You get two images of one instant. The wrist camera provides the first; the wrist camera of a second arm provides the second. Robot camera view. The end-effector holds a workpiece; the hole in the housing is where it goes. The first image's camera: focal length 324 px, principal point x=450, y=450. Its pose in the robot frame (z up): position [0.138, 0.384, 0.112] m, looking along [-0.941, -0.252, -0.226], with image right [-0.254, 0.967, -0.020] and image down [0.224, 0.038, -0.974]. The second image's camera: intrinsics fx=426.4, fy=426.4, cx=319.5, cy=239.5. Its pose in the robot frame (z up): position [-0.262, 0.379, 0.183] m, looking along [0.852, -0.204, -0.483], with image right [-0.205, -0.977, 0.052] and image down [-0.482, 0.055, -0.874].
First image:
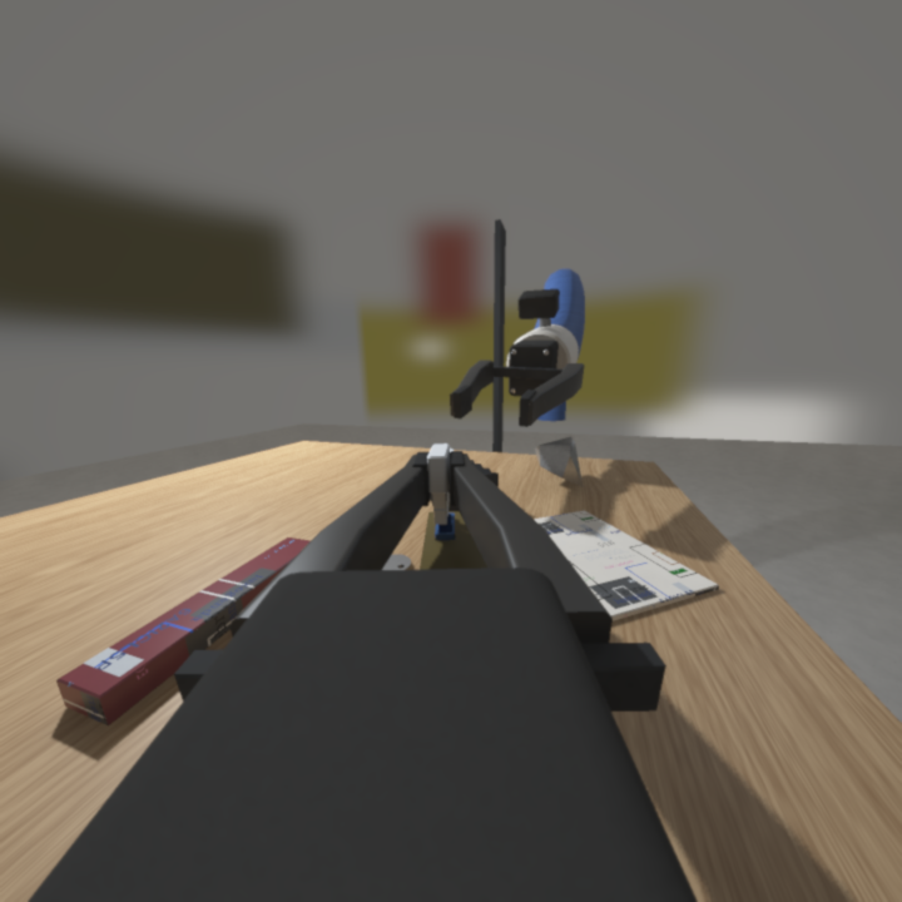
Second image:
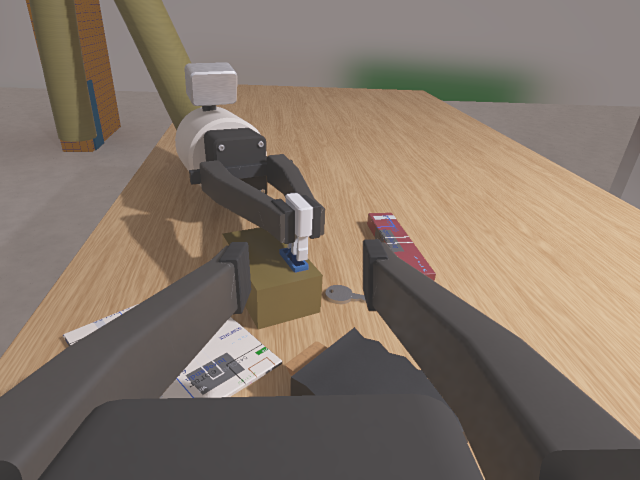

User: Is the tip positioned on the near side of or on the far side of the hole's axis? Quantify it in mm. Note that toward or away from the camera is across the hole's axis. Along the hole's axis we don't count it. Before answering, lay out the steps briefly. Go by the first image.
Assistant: The first image: tip at x=442, y=515, hole at x=445, y=522
The second image: tip at x=297, y=253, hole at x=293, y=256
Let g be the gap along the axis, d the offset away from the first image's camera, and s the offset to the right in the first image
s ≈ -1.6 mm
In the first image it looks 3.9 mm out along the axis: 0.9 g + 0.43 d = 3.9
In the second image it looks 2.6 mm out along the axis: 0.85 g - 0.47 d - 0.23 s = 2.6
Solving: g = 3.5 mm, d = 1.7 mm
Answer: Far side, 1.7 mm
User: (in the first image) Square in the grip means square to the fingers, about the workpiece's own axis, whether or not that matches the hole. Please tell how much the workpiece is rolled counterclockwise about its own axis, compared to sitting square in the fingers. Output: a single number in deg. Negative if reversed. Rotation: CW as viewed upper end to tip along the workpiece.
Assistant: -3
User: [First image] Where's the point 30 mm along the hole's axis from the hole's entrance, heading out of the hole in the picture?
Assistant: x=443, y=470
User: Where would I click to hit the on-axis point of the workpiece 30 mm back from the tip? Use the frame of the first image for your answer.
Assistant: x=439, y=463
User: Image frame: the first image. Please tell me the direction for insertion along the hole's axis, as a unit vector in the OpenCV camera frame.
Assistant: [0.02, 0.97, 0.23]
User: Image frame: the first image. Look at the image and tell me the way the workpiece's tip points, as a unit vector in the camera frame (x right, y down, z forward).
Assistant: [0.04, 0.97, 0.26]
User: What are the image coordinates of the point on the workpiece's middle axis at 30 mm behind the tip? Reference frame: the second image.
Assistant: x=298, y=211
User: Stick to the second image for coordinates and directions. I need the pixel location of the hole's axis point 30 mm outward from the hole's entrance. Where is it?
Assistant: x=294, y=216
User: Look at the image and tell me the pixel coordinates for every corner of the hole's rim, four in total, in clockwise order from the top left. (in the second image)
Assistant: x=282, y=249, x=291, y=247, x=305, y=264, x=295, y=266
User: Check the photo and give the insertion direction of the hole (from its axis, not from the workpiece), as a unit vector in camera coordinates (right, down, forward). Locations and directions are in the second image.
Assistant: [-0.05, 0.87, 0.48]
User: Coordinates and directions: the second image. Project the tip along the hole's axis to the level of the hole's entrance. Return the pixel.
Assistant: x=296, y=257
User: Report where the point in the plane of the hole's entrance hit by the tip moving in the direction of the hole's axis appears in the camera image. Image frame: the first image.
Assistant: x=442, y=521
